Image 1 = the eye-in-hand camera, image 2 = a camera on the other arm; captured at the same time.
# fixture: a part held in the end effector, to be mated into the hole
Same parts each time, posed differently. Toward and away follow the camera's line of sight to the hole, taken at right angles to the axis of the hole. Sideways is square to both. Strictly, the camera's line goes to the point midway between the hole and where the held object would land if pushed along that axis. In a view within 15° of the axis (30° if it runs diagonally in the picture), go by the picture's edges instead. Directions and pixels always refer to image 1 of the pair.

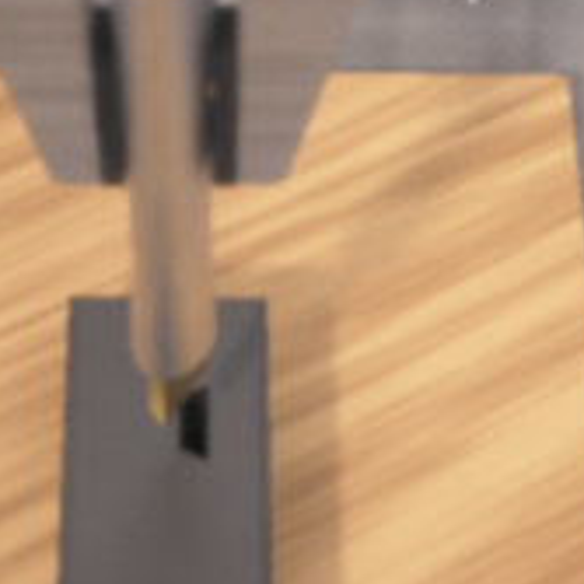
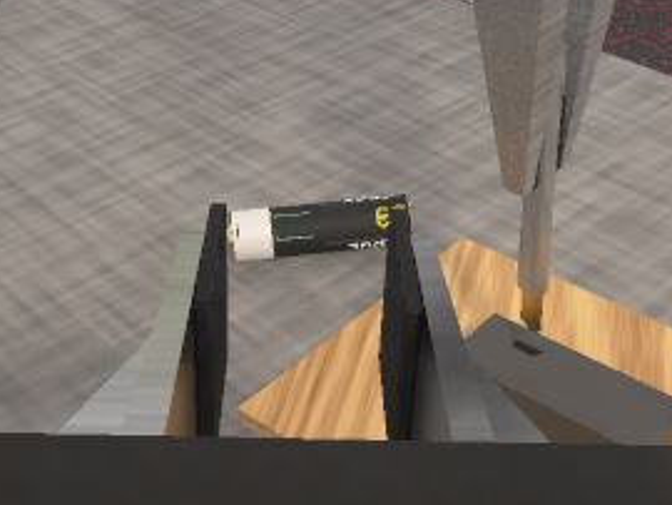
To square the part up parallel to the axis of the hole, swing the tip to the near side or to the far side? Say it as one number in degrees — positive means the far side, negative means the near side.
0
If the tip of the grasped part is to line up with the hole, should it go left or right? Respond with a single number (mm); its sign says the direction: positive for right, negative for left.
2
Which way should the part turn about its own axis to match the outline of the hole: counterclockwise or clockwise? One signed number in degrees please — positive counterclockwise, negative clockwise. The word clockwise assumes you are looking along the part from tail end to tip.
31

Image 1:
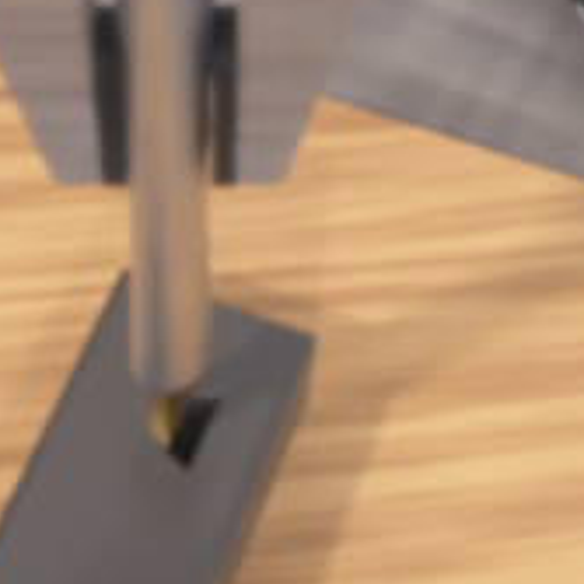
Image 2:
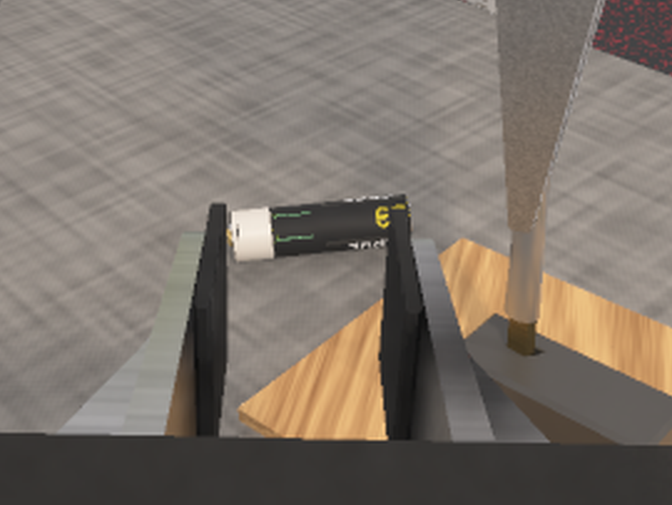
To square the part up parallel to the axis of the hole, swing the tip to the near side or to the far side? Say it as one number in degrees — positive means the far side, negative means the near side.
-1
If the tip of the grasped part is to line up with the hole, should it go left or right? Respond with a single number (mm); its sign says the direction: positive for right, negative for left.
2
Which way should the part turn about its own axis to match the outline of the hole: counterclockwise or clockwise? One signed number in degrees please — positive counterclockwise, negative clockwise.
2

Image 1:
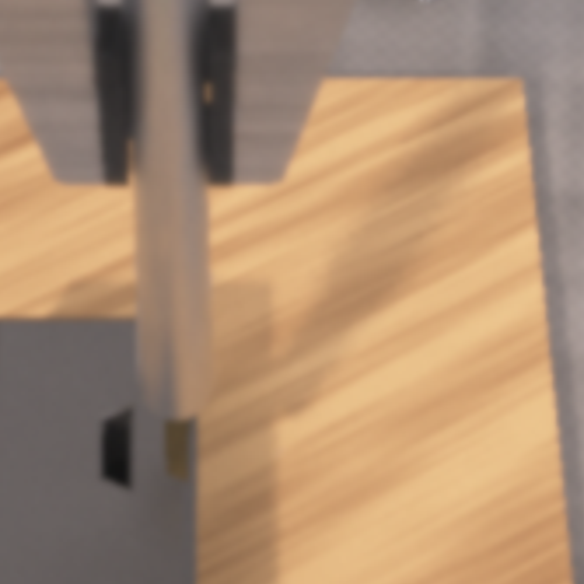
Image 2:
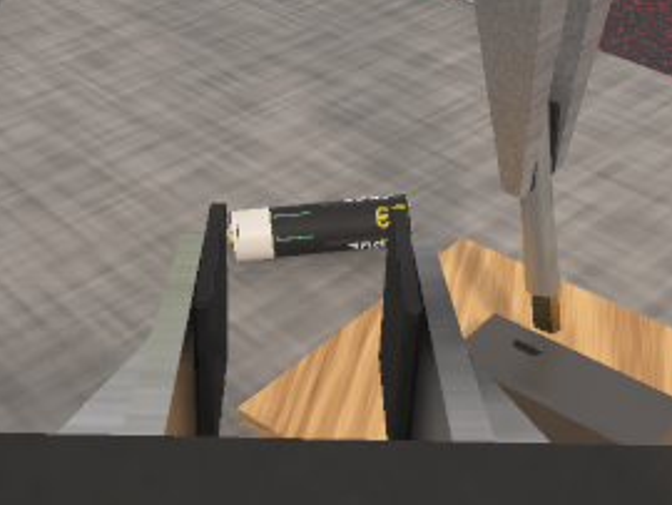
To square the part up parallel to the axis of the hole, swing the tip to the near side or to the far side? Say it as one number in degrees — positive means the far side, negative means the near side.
9
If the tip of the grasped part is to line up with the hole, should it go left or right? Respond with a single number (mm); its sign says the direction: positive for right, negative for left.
-5
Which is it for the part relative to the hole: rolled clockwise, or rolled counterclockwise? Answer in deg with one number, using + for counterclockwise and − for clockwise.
0

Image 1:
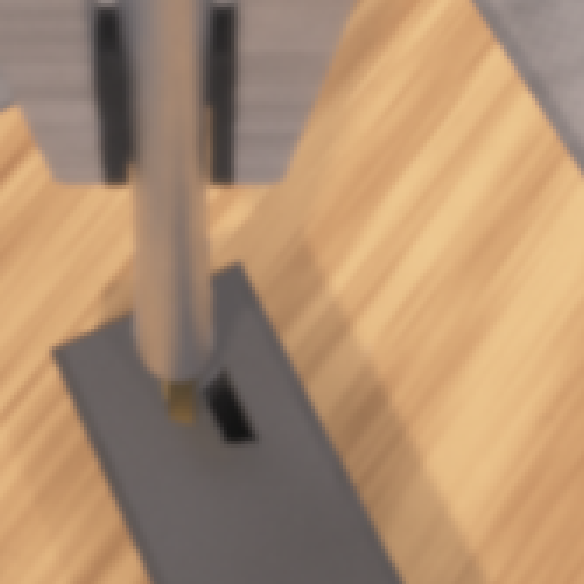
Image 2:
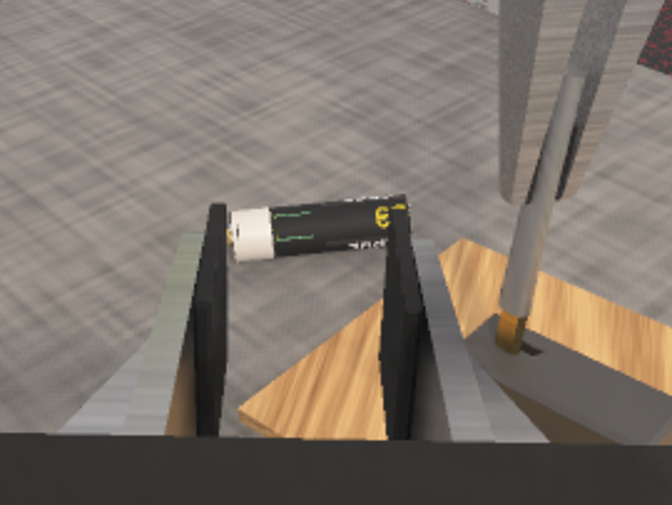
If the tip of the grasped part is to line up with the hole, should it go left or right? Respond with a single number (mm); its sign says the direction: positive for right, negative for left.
4
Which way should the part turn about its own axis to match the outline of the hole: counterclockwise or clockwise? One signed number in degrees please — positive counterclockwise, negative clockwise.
12

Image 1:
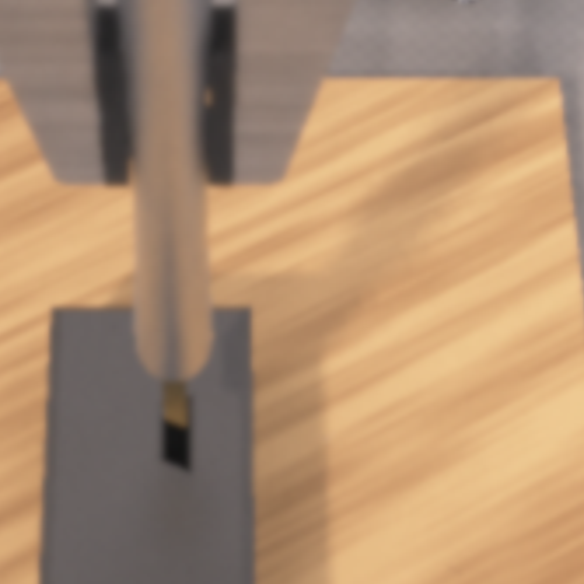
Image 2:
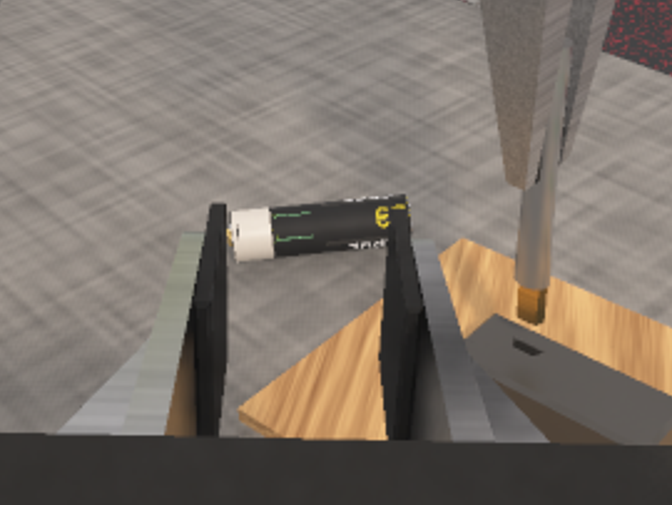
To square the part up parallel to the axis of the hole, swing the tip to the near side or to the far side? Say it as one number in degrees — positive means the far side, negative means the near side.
0
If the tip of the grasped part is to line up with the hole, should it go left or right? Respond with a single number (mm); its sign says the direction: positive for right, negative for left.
0
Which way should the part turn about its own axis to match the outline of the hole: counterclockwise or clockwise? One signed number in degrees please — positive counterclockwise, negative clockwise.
0

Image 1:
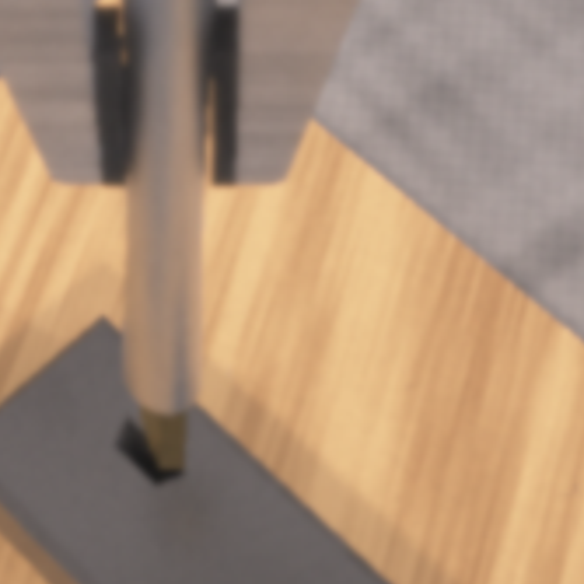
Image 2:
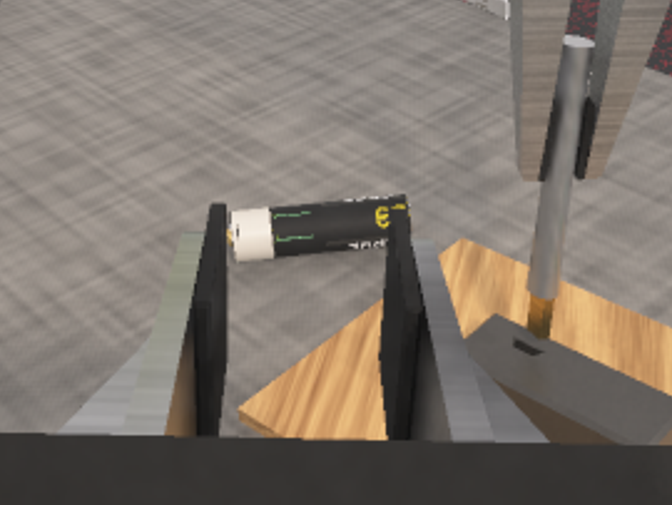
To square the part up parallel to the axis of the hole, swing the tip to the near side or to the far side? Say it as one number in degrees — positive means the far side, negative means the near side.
7
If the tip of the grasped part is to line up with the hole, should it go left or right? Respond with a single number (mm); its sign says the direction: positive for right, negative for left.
-2
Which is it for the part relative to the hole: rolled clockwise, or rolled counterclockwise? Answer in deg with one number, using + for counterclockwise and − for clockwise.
-24
